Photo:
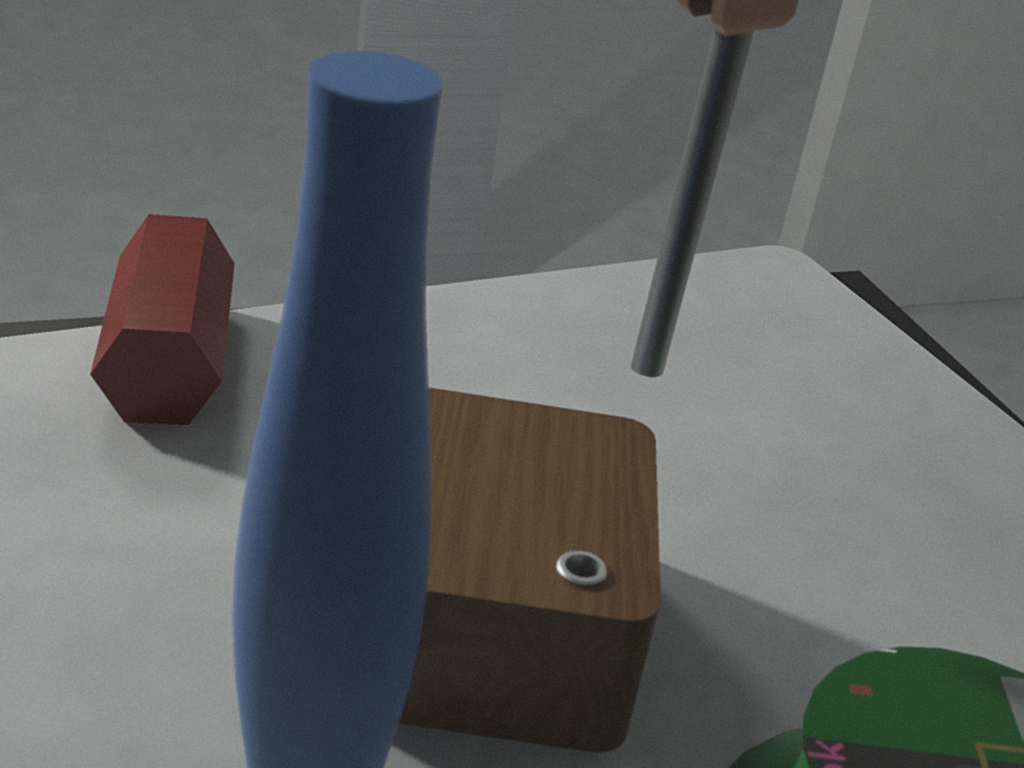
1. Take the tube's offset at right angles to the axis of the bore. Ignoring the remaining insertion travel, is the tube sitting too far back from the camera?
Yes.

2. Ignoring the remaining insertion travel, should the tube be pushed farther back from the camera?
No.

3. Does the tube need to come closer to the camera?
Yes.

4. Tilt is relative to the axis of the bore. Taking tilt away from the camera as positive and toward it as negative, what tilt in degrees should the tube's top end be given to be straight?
-3°

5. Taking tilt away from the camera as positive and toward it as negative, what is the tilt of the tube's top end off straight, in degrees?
+3°

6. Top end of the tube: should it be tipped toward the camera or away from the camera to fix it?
toward

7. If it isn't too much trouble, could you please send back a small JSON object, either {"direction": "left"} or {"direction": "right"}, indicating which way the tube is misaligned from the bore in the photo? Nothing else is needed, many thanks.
{"direction": "right"}

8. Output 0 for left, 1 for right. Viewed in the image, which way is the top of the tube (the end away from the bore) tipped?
1
